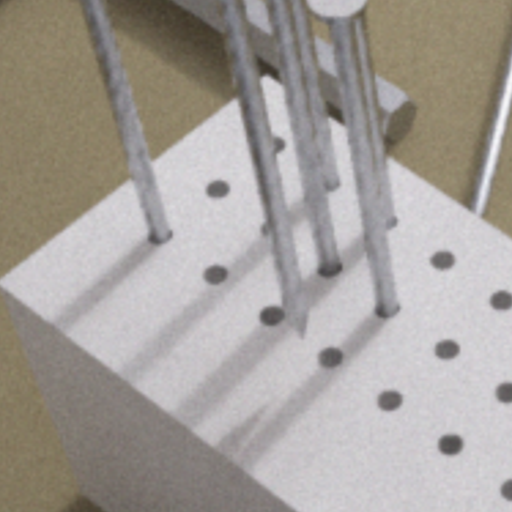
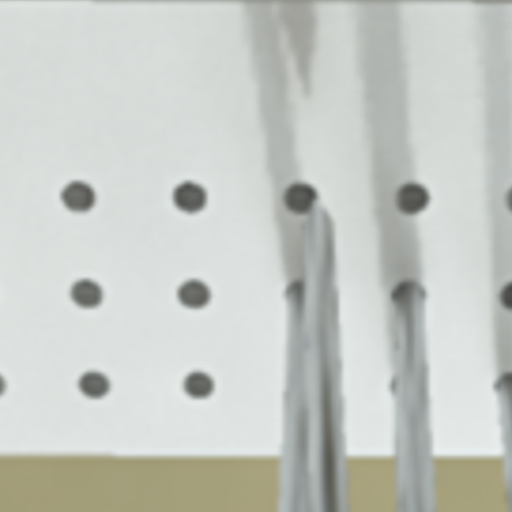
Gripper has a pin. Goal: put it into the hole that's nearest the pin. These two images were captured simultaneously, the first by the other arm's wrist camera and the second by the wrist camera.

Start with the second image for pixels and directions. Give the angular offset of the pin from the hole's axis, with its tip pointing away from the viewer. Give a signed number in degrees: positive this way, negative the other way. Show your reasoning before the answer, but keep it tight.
Tip at [317, 200]
30 mm back along its center line: [326, 429]
If it were straight, that would be at [313, 420]
The difference has a component of 8.9 px away from the viewer
At about 12.43 px/mm, that's 8.9 / 12.43 = 0.7 mm
Its tail end leans asin(0.7 / 30) = 1° that way, so its tip points toward the viewer
Answer: -1
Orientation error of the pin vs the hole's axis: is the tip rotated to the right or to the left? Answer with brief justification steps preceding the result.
Tip at [317, 200]
30 mm back along its center line: [326, 429]
If it were straight, that would be at [313, 420]
The difference has a component of 13.5 px to the right
At about 14.95 px/mm, that's 13.5 / 14.95 = 0.9 mm
Its tail end leans asin(0.9 / 30) = 2° that way, so its tip points to the left
Answer: Left
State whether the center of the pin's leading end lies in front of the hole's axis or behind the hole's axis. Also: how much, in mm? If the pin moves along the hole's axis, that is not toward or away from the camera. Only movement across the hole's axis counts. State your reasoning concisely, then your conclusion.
The second image: tip at [317, 200], hole at [301, 198]
The first image: tip at [302, 338], hole at [330, 357]
Let g be the gap along the axis, d the offset away from the second image's camera, and s the offset to the right in the second image
s ≈ 1.3 mm
In the second image it looks 0.1 mm out along the axis: 0.48 g + 0.88 d - 0.01 s = 0.1
In the first image it looks -2.5 mm across the axis (right is positive): 0.82 d - 0.57 s = -2.5
Solving: g = 4.2 mm, d = -2.1 mm
Answer: In front, 2.1 mm
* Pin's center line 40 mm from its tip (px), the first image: [239, 47]
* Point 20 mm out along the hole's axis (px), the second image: [297, 333]
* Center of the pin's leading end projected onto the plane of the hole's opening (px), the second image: [317, 174]
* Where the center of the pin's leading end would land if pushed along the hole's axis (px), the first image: [307, 362]
